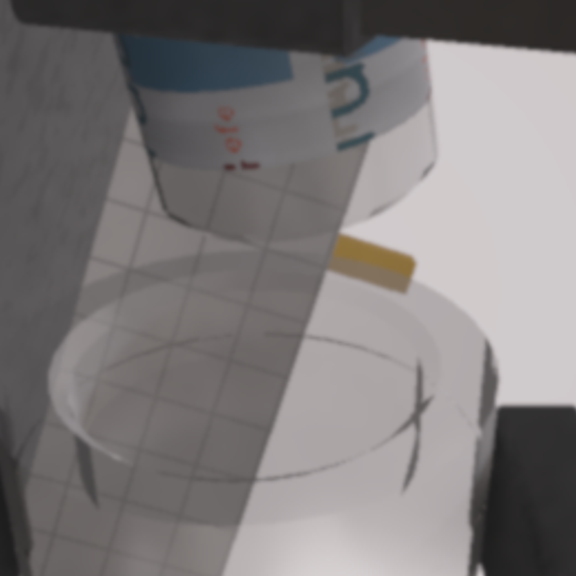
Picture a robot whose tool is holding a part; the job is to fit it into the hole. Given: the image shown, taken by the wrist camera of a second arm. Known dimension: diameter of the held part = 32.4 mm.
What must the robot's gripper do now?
Tilt the part's rear end 10° to the right and 2° further from the camera, pivoting on its leading end. Move the part 6.8 mm to the left and 6.0 mm nearer to the camera. Then slide it straight in.
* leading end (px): (301,183)
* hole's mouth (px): (247,355)
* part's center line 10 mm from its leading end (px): (284,101)
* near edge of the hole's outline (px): (244,466)
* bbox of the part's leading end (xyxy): [181, 134, 422, 242]
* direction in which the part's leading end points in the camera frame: [0.17, 0.85, 0.50]
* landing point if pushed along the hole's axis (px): (302,329)
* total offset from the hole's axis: 9.0 mm
